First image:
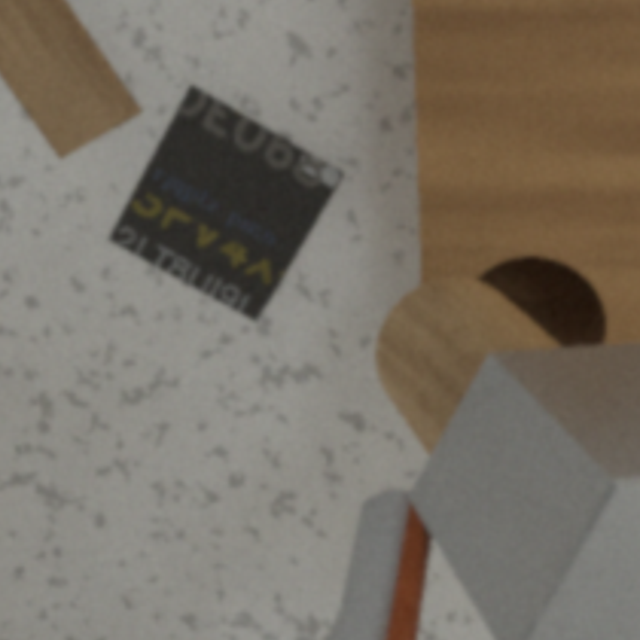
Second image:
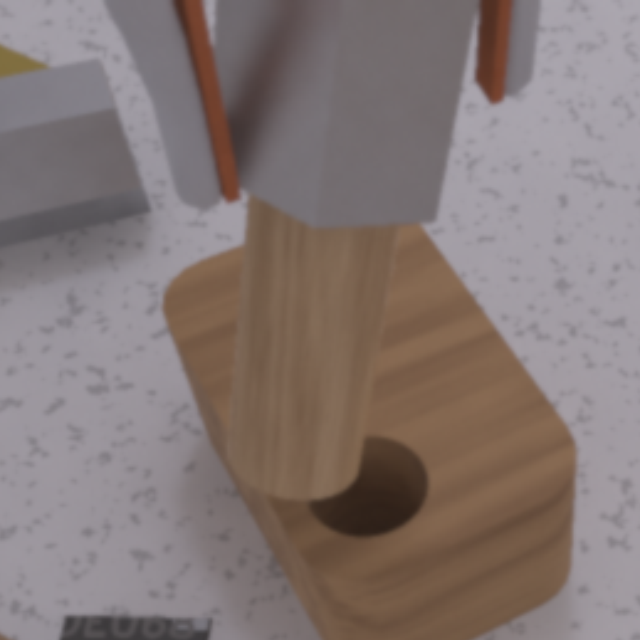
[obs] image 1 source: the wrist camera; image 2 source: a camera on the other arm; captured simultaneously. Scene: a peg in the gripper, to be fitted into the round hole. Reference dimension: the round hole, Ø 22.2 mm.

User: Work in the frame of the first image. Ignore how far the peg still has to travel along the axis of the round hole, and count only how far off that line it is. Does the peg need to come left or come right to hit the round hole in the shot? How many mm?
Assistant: Right, 11 mm
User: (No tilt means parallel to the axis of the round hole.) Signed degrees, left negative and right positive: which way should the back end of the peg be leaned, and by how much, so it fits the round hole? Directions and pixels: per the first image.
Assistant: -18°
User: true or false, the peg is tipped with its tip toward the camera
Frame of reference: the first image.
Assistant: false
